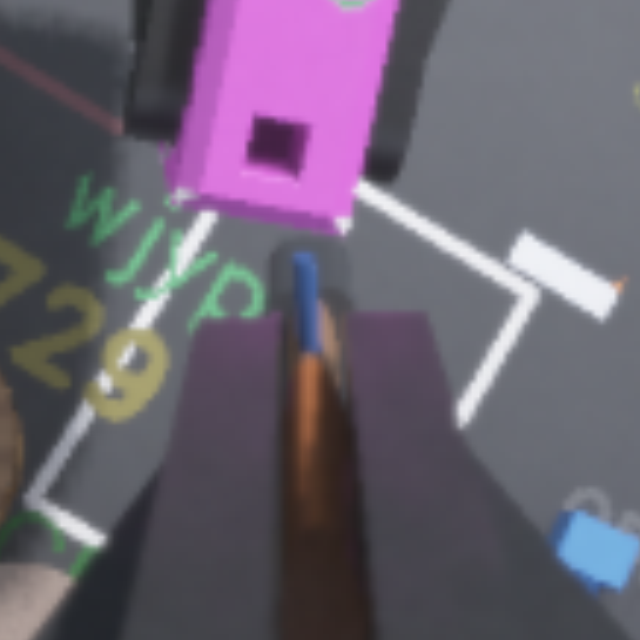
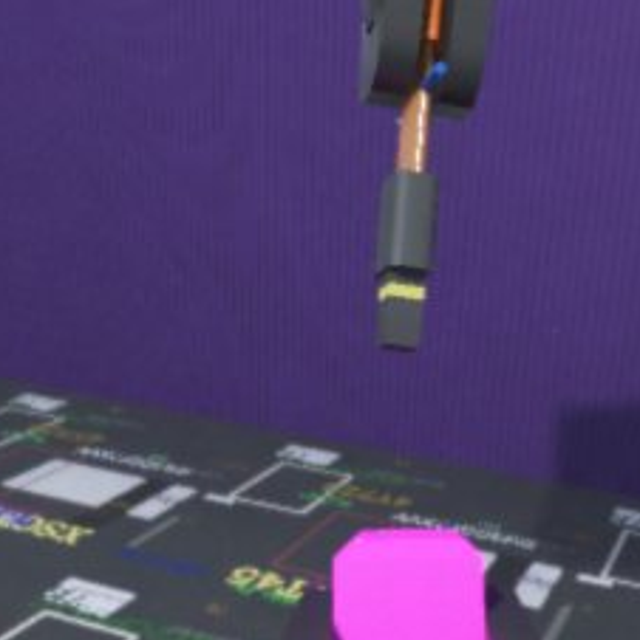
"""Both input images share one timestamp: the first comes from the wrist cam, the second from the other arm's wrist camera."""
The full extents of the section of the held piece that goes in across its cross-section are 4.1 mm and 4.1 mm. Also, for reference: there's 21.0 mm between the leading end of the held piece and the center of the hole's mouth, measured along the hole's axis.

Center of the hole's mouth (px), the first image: [276, 148]
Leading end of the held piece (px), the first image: [310, 263]
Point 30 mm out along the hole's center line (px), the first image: [322, 241]
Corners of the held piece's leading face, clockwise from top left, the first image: [277, 236], [337, 232], [341, 289], [282, 294]
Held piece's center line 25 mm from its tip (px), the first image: [314, 385]
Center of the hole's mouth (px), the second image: [408, 532]
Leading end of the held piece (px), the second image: [396, 348]
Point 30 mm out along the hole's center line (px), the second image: [404, 263]
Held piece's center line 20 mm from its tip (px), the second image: [410, 177]
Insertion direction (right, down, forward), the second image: [0.02, 1.00, 0.00]
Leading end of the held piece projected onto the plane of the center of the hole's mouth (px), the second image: [400, 530]
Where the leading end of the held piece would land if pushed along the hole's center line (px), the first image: [279, 195]

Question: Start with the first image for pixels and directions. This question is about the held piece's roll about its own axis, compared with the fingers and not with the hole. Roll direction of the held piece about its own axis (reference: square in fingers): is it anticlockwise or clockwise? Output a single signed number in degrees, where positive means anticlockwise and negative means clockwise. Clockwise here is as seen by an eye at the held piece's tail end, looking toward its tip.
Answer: 2

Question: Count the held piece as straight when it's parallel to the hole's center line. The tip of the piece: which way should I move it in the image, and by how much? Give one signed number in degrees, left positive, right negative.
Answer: 6°

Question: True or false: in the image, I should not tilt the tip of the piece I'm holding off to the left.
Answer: False

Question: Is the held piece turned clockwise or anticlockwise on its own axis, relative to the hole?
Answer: Anticlockwise

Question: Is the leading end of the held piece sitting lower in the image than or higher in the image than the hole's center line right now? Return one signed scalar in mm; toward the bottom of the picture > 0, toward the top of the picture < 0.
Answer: 3.8

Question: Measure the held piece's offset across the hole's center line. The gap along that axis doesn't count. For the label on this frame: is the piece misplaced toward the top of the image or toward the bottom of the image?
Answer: Bottom

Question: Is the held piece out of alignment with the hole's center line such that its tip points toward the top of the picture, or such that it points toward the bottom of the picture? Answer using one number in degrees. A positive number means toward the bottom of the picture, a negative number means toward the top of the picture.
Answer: -1
